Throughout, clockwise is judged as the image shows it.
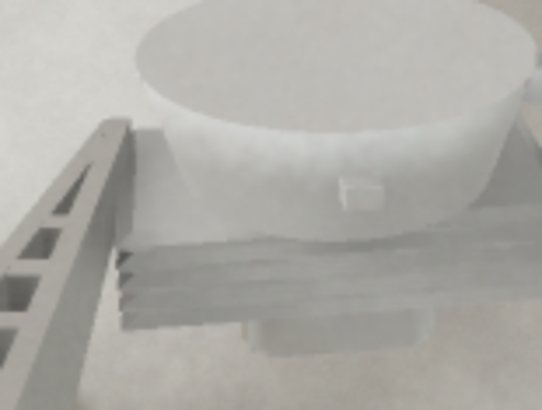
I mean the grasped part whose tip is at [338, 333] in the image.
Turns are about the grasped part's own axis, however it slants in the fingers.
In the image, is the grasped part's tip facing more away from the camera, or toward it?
away
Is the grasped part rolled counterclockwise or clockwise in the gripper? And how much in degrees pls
counterclockwise, 8°
